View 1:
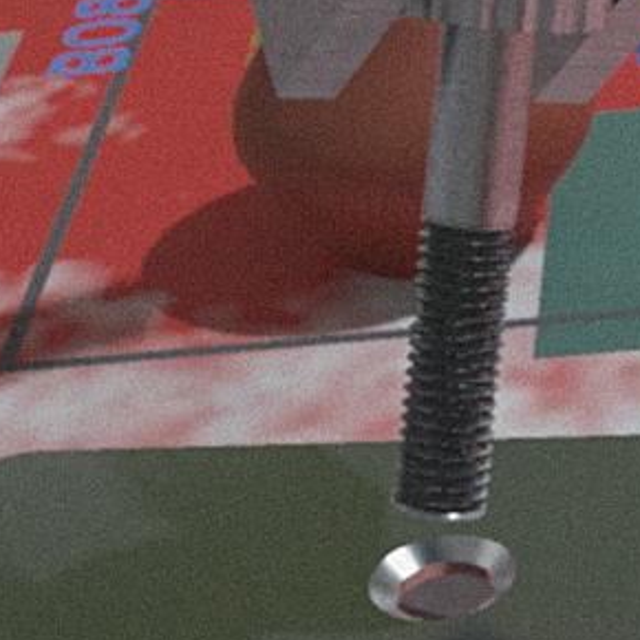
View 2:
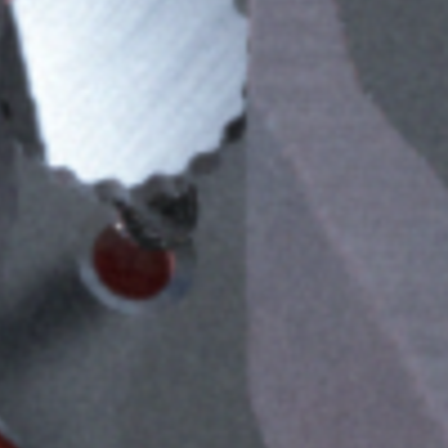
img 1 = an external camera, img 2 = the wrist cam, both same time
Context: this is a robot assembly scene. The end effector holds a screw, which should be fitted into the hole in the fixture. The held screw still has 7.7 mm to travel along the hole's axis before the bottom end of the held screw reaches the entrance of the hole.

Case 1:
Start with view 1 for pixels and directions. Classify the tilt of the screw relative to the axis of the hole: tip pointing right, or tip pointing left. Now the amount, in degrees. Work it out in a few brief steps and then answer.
Tip at [438, 507]
30 mm back along its center line: [476, 151]
If it were straight, that would be at [385, 185]
The difference has a component of 97.2 px right
At about 12.55 px/mm, that's 97.2 / 12.55 = 7.7 mm
Its tail end leans asin(7.7 / 30) = 15° that way, so its tip points left
Answer: Left, 15 degrees
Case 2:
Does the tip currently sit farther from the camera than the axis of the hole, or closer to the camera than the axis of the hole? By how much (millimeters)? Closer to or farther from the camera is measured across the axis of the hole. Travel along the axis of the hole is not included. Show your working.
View 1: tip at [438, 507], hole at [442, 577]
View 2: tip at [158, 213], hole at [136, 255]
Let g be the gap along the axis, d the offset away from view 1's camera, and s the offset to the right in view 1
s ≈ 0.6 mm
In view 1 it looks 5.6 mm out along the axis: 0.84 g + 0.55 d = 5.6
In view 2 it looks 4.5 mm out along the axis: 0.42 g - 0.87 d - 0.24 s = 4.5
Solving: g = 7.7 mm, d = -1.6 mm
Answer: Closer, 1.6 mm
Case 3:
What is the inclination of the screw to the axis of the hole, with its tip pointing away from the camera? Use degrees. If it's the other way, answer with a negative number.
-14
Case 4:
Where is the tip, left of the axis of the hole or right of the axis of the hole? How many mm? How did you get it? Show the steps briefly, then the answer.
Tip at [438, 507], hole at [442, 577]
Gap along the axis ≈ 7.7 mm
Pushed straight in, it lands at [451, 586]
Its miss has a component of 7.0 px right
Scale that way ≈ 12.01 px/mm
Offset = 7.0 / 12.01 = 0.6 mm
Answer: Right, 0.6 mm
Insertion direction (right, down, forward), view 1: [0.12, 0.91, 0.40]
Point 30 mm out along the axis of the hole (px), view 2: [230, 140]
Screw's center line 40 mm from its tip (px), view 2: [130, 89]
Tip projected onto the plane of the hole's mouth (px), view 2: [137, 240]
